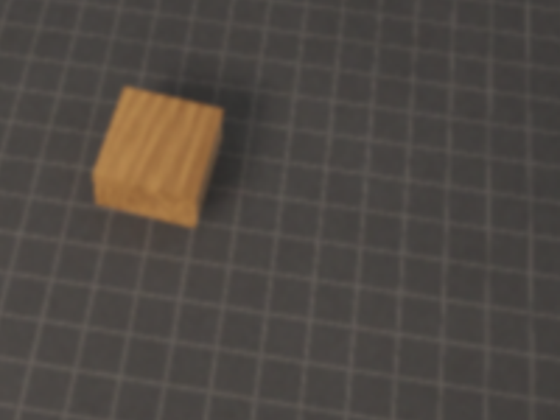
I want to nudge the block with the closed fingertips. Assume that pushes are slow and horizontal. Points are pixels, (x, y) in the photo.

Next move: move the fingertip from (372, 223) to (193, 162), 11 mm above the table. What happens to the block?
It slides along with almost no turn.
